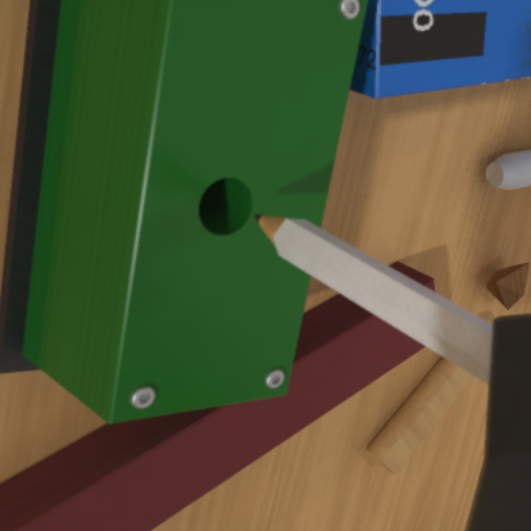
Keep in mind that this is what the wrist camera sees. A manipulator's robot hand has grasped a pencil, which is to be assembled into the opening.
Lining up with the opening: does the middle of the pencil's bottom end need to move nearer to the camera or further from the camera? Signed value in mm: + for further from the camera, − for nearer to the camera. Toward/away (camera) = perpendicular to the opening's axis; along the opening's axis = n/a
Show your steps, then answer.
Leading end at (256, 216), opening at (226, 206)
Gap along the axis ≈ 8.1 mm
Pushed straight in, it lands at (230, 203)
Its miss has a component of 2.7 px further from the camera
Scale that way ≈ 4.3 px/mm
Offset = 2.7 / 4.3 = 0.6 mm
=> -0.6
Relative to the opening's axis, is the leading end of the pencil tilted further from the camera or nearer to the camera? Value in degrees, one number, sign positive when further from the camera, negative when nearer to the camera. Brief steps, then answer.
If it were straight, the pencil would be seen about 40° from end-on
It's seen about 36° from end-on
Its rear end leans 40 - 36 = 4° nearer to the camera, so its leading end points further from the camera
=> 4
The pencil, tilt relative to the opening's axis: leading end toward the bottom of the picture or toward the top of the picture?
up
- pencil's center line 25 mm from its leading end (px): (332, 261)
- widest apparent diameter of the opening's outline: 60 px
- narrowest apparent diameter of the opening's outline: 51 px
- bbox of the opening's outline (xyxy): [198, 177, 252, 235]
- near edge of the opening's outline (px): (202, 195)
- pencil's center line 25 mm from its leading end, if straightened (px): (341, 258)
